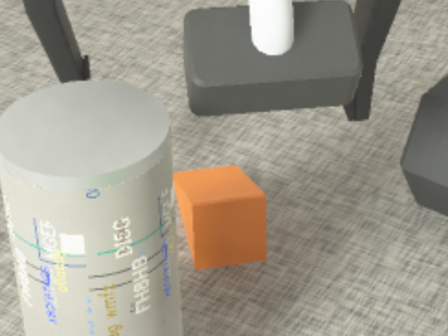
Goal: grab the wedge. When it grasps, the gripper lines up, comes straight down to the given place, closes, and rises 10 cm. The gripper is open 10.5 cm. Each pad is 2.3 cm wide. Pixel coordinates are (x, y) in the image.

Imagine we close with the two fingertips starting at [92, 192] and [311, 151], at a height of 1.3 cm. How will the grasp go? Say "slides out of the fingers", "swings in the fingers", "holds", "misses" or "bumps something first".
holds
